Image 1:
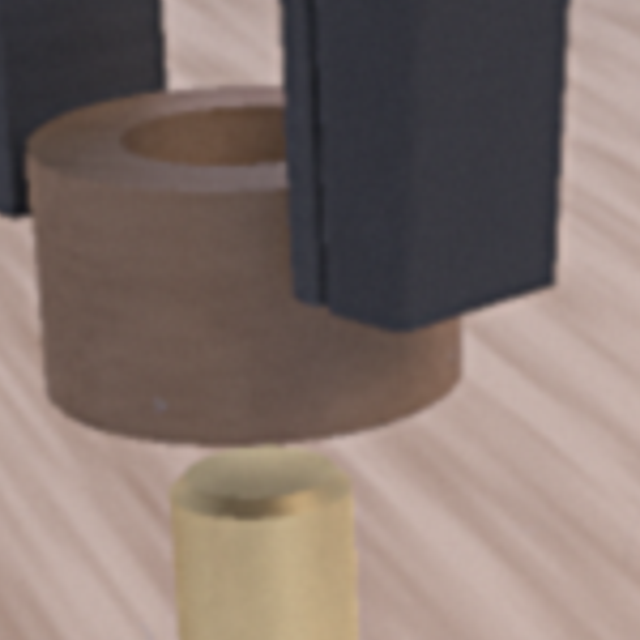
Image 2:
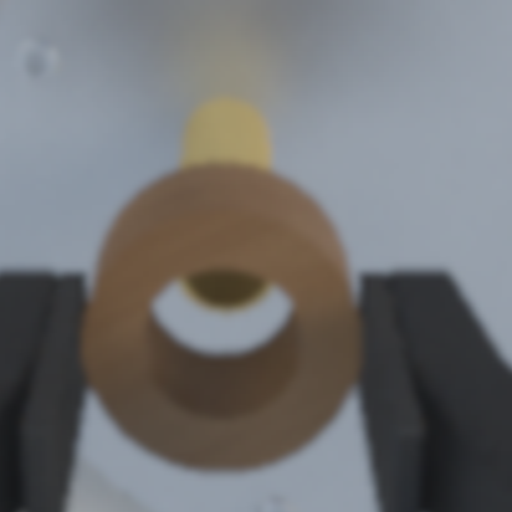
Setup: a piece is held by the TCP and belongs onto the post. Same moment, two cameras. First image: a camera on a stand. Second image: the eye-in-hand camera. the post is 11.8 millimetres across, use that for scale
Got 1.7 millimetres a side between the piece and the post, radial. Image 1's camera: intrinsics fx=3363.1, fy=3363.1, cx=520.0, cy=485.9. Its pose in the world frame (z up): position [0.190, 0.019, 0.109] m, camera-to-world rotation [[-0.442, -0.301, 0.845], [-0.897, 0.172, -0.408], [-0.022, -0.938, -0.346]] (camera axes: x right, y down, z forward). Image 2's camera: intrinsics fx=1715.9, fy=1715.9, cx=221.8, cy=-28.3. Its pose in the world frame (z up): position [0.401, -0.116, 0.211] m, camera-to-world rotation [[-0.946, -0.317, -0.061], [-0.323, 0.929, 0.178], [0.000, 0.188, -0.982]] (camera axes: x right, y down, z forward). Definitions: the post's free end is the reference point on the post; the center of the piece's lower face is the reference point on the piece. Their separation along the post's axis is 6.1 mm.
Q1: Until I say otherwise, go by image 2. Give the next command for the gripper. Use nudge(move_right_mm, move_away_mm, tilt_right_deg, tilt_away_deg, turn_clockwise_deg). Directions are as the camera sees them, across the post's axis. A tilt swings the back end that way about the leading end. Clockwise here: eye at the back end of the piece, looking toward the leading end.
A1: nudge(0.5, 0.4, 0, 0, 0)
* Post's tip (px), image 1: (259,472)
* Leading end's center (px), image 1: (255,379)
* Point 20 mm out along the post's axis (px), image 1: (244,168)
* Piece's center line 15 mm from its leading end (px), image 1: (243,149)
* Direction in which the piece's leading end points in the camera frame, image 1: [0.02, 0.94, 0.35]
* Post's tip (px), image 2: (226,266)
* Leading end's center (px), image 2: (222,283)
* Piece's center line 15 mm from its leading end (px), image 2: (222,340)
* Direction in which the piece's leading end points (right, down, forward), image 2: [0.00, -0.19, 0.98]
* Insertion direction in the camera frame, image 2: [0.00, -0.19, 0.98]
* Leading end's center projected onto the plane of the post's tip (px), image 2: (222,262)
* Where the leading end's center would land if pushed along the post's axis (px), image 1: (259,468)
